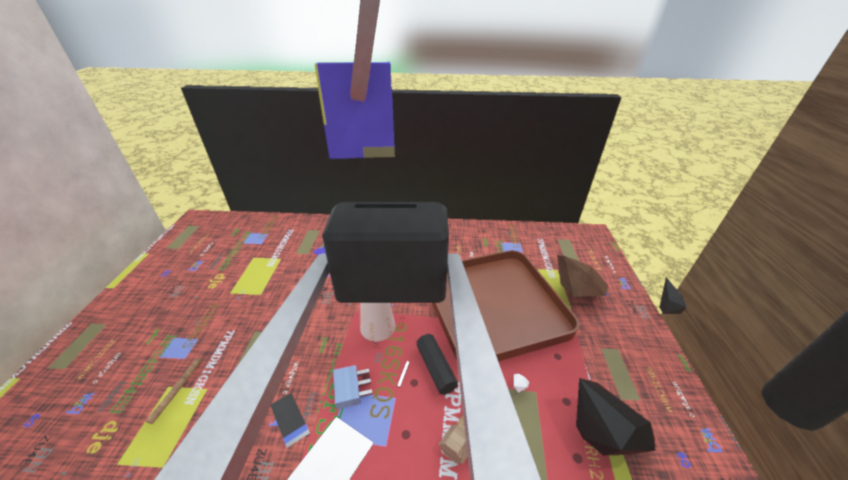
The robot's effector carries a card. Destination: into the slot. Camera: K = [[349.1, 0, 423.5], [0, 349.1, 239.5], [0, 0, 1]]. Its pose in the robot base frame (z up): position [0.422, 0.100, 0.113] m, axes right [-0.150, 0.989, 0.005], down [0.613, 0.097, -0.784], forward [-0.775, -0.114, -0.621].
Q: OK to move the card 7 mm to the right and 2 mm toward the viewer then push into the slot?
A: Not yet. Roll the card 5 degrees clockwise, as seen from its rear end. Then make that move, and slide it straight in.

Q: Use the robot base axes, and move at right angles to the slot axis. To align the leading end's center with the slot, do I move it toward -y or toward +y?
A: +y

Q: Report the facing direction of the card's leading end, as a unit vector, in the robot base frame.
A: [0.03, 0.00, -1.00]

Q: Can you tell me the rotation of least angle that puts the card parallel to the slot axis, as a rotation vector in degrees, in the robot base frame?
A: [1, -1, 0]

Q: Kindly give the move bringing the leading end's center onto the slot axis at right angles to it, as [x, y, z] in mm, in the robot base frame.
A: [-0.3, 7.2, 0.1]

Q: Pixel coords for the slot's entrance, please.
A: (385, 206)

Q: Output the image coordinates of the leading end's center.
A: (362, 156)

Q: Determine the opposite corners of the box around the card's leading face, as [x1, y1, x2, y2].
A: [329, 154, 394, 158]

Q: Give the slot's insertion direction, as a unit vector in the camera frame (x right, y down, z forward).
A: [0.00, 0.81, 0.59]

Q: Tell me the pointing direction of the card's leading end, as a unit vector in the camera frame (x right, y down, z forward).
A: [-0.01, 0.80, 0.60]

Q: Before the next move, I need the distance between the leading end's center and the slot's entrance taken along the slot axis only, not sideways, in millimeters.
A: 21 mm

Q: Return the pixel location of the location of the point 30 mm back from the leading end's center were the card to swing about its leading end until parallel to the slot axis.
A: (353, 69)

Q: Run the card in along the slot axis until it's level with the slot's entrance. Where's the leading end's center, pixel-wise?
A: (367, 205)
